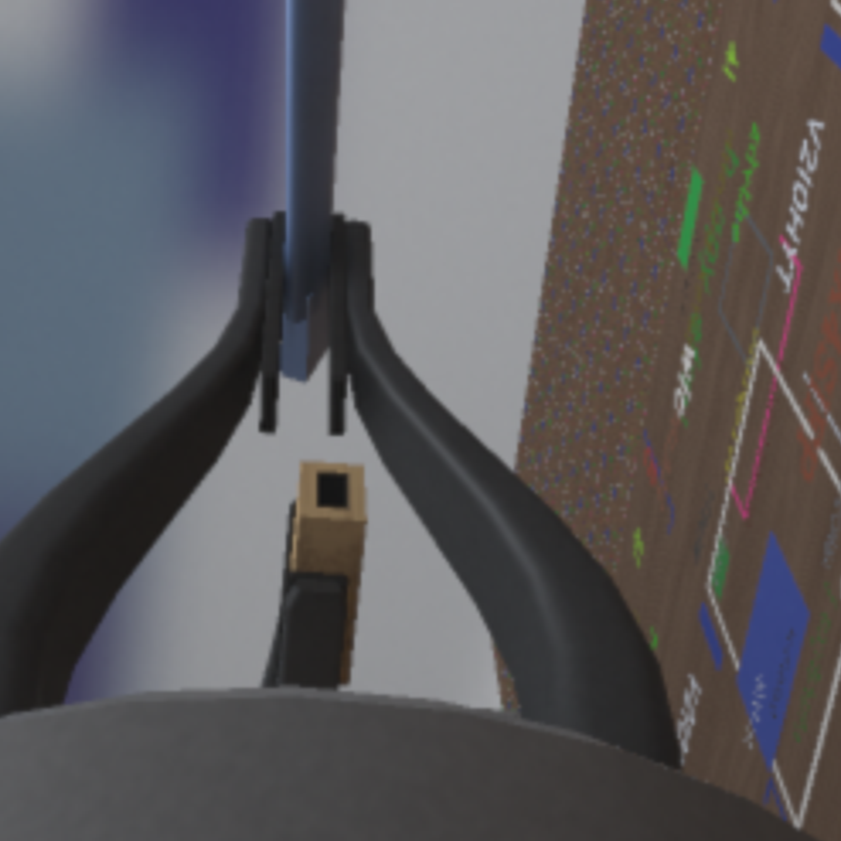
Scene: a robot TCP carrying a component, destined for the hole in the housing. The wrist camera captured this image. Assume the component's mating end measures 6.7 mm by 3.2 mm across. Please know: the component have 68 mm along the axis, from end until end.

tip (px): (304, 363)
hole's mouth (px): (332, 489)
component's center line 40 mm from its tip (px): (314, 60)
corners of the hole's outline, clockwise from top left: (318, 471), (347, 474), (348, 508), (317, 506)
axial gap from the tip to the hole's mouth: 19.7 mm
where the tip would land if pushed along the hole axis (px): (290, 511)
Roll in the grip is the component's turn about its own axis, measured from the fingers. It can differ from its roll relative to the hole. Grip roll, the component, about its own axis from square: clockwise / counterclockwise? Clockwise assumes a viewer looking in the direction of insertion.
clockwise
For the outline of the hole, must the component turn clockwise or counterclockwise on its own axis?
counterclockwise
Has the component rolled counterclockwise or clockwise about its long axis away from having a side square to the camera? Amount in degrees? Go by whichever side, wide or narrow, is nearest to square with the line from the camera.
clockwise, 21.9 deg
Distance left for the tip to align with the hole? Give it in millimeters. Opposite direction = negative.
-4.9
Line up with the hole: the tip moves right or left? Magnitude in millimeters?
right, 4.9 mm
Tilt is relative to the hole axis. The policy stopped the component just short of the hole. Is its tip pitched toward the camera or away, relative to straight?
Its tip is pitched away from the camera.
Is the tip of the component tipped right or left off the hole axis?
right
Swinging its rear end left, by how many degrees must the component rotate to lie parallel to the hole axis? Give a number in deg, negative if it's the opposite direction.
-2.7
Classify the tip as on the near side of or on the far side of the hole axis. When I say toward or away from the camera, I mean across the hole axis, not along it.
near side
